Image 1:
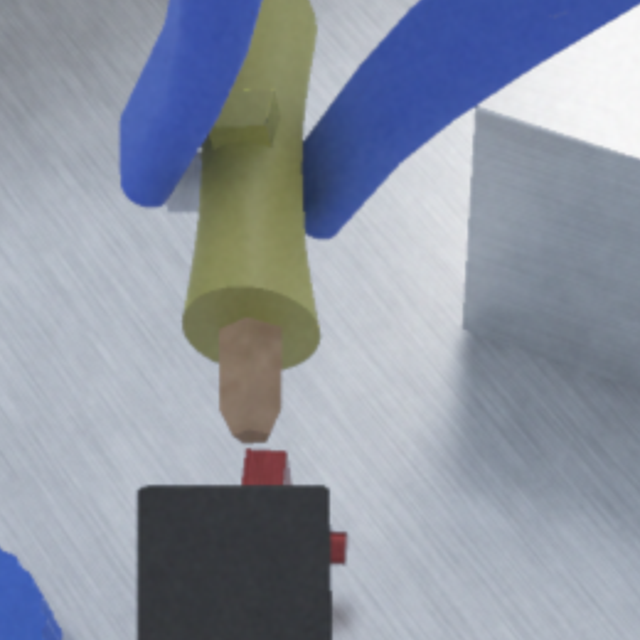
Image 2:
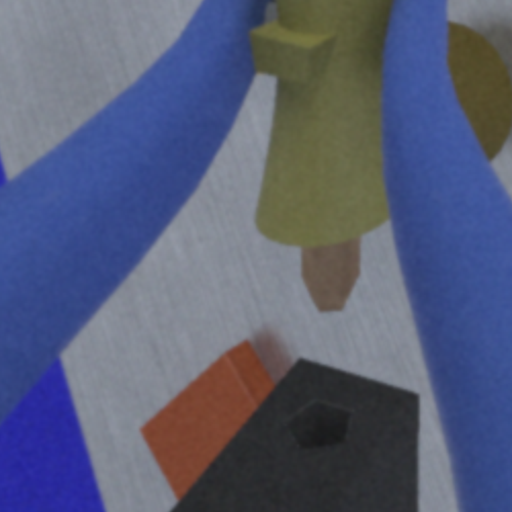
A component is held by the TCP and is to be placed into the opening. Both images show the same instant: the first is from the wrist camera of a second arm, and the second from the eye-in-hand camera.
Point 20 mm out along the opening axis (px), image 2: (317, 241)
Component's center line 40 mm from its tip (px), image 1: (251, 60)
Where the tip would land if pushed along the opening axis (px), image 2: (331, 408)
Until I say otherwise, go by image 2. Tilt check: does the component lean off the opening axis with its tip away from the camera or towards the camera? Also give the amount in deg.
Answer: Towards, 2.6 degrees
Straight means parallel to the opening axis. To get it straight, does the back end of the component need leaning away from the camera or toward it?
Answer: Toward the camera
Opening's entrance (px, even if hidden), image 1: (251, 554)
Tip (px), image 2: (330, 302)
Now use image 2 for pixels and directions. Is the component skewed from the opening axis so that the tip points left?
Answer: Yes
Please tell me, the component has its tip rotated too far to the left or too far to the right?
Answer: Too far to the left.
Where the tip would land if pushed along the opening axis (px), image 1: (253, 560)
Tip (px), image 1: (252, 437)
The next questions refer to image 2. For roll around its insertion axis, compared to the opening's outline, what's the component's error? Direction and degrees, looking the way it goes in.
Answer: Clockwise 5.5°
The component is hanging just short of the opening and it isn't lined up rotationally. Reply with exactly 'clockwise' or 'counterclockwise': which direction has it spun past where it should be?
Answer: clockwise
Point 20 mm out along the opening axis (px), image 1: (249, 346)
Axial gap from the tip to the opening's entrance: 1.19 cm
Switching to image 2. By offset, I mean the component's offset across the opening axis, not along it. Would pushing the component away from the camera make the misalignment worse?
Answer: Yes
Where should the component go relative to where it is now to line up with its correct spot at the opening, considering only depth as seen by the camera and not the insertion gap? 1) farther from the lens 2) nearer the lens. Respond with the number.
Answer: 2
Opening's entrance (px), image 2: (319, 423)
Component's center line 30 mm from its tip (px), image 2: (337, 14)
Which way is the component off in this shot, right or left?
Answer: It's off to the right.
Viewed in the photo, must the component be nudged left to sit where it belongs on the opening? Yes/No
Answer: Yes
